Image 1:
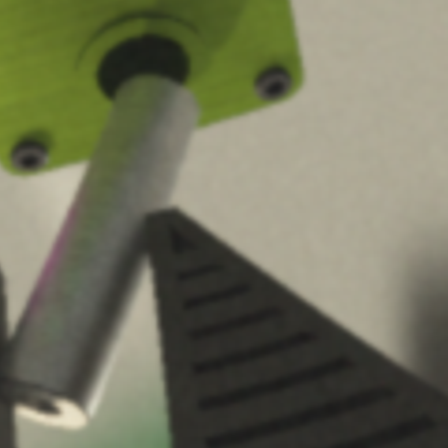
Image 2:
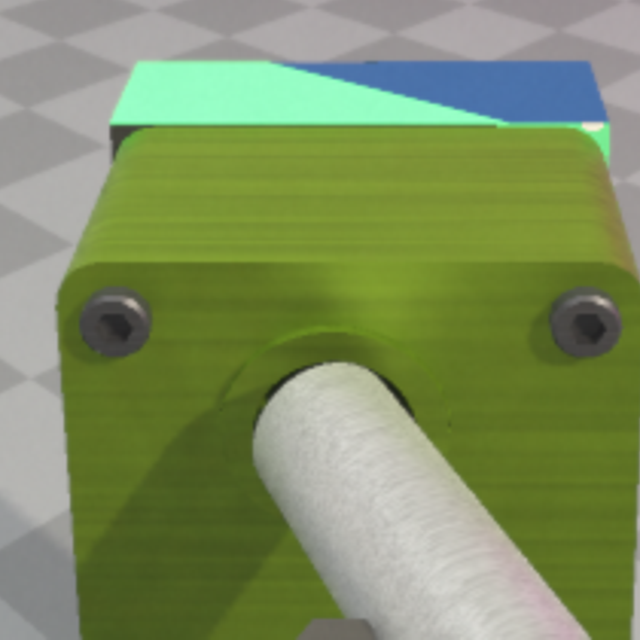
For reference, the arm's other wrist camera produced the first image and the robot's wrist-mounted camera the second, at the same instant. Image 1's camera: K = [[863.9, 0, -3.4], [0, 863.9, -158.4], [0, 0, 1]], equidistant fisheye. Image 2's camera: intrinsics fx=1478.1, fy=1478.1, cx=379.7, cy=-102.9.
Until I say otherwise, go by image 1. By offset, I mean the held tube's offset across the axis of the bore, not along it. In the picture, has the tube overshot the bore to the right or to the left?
It has overshot to the right.

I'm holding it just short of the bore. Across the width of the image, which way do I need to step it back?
To the left.

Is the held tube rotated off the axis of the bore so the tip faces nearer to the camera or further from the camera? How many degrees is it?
3° nearer

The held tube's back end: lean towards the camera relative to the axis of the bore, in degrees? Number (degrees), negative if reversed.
-3

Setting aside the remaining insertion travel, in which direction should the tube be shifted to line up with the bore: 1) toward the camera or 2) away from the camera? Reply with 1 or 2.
1

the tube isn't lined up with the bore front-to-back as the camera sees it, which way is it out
back, away from the camera

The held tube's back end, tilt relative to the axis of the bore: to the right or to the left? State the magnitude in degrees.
25° left

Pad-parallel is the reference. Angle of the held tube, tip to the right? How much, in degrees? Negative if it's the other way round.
+25
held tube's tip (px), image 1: (158, 105)
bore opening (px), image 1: (143, 72)
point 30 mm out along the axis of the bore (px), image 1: (177, 218)
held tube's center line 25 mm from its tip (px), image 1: (107, 239)
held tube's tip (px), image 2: (323, 432)
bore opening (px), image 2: (335, 433)
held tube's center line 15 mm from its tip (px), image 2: (397, 536)
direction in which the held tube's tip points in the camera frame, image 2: [-0.41, -0.22, 0.88]
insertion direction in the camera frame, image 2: [0.02, -0.27, 0.96]
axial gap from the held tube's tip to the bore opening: 4.5 mm
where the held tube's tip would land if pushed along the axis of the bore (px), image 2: (326, 400)
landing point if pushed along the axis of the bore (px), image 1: (153, 86)
